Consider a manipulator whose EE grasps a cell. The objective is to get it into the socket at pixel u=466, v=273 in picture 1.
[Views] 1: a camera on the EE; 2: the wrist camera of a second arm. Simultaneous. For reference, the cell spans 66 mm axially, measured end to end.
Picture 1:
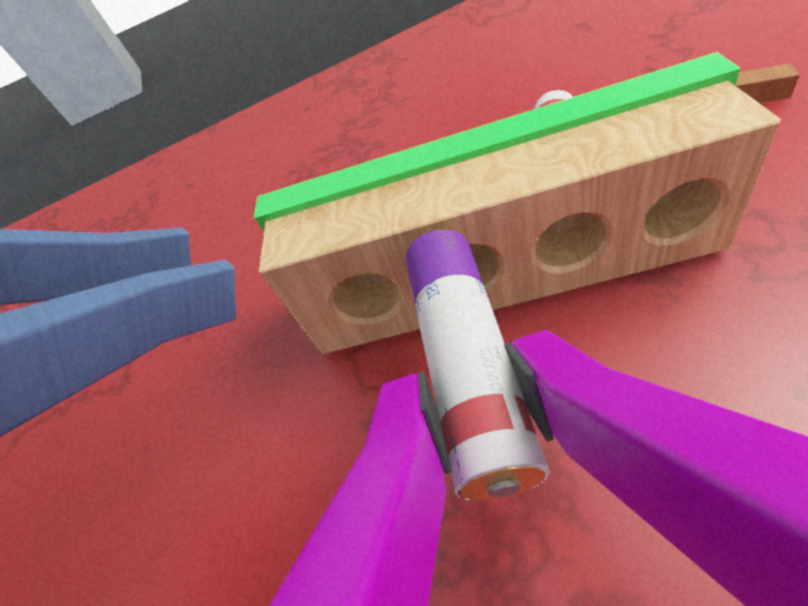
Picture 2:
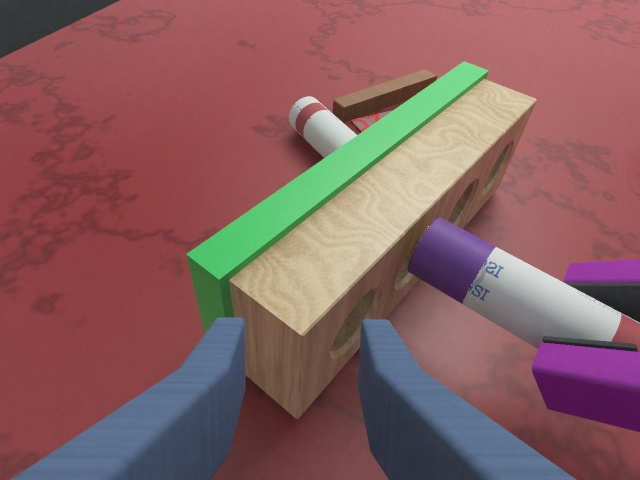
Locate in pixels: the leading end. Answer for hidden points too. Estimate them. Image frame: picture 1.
(437, 253)

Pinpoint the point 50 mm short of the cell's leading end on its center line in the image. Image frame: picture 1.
(482, 413)

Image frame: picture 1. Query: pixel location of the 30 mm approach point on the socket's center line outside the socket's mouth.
(489, 352)

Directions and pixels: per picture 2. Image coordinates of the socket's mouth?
(415, 258)

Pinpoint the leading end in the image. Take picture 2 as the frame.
(423, 244)

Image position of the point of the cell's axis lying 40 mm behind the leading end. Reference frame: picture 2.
(558, 320)

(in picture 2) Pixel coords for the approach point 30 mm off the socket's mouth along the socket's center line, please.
(501, 309)

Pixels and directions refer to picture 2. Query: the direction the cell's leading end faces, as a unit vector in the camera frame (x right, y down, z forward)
[-0.79, -0.48, 0.37]

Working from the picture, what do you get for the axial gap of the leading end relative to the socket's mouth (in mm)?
3.2 mm

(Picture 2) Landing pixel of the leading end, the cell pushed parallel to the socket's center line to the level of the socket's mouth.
(414, 239)

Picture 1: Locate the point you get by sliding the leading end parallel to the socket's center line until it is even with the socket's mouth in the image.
(435, 246)

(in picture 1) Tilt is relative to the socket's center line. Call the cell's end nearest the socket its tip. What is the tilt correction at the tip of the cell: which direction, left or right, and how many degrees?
Right, 2°

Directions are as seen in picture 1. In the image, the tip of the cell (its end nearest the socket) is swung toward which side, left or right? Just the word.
left

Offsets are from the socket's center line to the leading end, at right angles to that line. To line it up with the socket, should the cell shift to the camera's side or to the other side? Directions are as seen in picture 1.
the other side

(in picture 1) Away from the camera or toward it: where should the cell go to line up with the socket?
Away from it

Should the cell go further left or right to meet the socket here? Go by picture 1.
right
